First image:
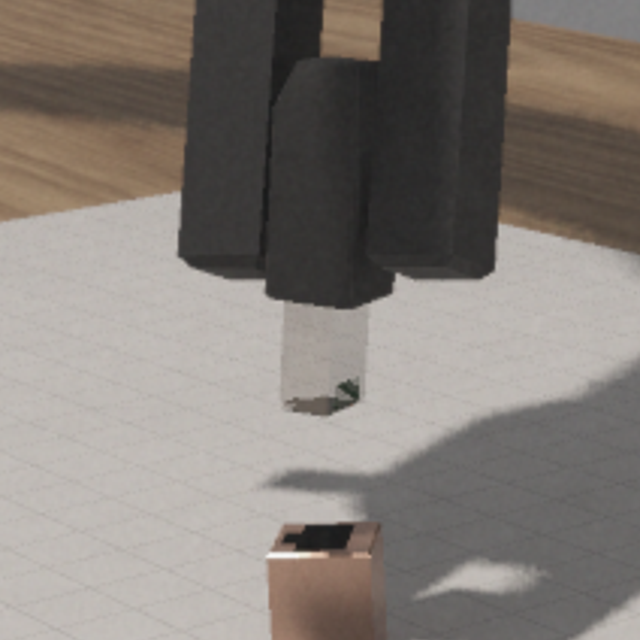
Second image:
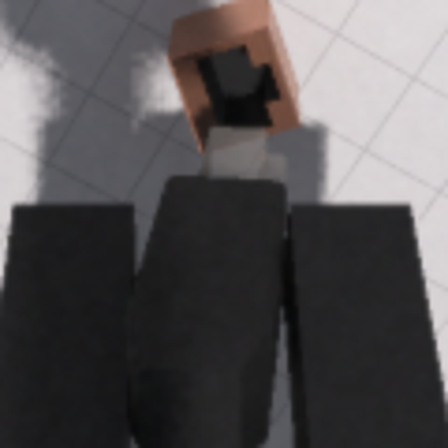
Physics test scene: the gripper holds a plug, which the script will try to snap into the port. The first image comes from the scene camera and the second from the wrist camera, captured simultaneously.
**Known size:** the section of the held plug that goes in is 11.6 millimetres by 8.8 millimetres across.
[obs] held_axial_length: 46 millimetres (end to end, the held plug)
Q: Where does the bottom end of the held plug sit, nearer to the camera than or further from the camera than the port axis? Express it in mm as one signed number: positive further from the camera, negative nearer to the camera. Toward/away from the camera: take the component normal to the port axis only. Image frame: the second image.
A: +3.4
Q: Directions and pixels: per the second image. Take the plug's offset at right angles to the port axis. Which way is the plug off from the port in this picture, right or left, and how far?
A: Right, 0.9 mm
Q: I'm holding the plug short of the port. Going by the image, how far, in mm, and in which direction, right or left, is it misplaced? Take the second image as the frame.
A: 0.9 mm, right
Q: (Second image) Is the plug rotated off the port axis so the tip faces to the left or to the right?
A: right
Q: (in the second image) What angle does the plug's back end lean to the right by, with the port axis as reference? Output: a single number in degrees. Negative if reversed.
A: -5
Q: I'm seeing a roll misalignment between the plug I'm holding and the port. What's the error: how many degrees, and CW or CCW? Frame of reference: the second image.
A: 19° CW
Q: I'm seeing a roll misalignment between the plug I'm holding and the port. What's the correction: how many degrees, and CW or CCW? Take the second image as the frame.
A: 19° CCW
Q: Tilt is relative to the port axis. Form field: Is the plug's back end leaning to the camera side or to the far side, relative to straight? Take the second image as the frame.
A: The back end leans 4° to the far side.
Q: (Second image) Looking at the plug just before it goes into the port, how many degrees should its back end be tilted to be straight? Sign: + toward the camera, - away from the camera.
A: +4°
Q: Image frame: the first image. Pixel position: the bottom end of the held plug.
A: (323, 406)
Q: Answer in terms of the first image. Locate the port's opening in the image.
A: (324, 537)
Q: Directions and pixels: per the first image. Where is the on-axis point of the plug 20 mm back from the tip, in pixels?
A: (331, 259)
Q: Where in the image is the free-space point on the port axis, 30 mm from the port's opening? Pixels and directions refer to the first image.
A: (313, 320)
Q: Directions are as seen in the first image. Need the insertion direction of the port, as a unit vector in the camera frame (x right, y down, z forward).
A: [0.05, 0.96, 0.27]
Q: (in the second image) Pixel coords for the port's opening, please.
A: (234, 93)
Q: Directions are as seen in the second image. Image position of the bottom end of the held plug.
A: (238, 171)
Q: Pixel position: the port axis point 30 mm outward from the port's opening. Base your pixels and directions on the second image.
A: (230, 189)
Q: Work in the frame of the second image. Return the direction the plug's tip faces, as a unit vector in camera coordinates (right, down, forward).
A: [0.13, -0.41, 0.90]
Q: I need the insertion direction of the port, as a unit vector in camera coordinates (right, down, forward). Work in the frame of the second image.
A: [0.05, -0.34, 0.94]
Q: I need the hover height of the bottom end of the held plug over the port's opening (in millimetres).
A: 17.4
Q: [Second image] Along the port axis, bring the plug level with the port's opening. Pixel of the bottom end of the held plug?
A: (240, 117)
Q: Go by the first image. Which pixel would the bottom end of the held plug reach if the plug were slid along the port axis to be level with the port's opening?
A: (330, 529)
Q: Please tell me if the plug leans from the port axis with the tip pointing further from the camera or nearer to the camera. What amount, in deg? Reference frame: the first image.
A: 1° nearer
